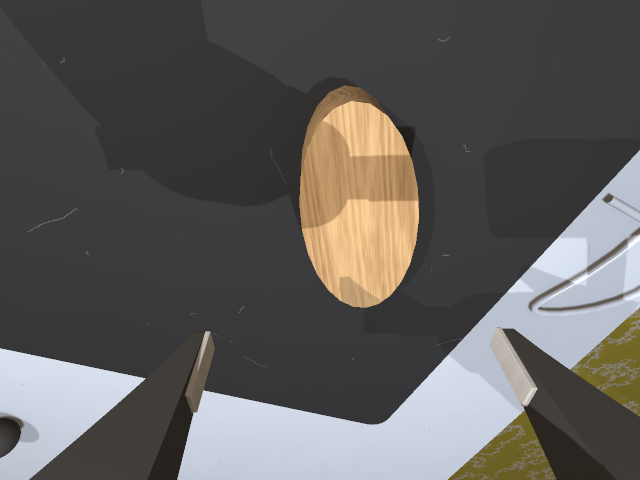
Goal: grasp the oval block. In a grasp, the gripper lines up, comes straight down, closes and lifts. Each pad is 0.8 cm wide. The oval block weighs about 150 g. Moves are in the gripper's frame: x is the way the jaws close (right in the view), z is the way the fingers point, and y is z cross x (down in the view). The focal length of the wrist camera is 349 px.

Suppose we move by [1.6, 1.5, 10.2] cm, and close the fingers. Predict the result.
It's held firmly, and lifts cleanly.
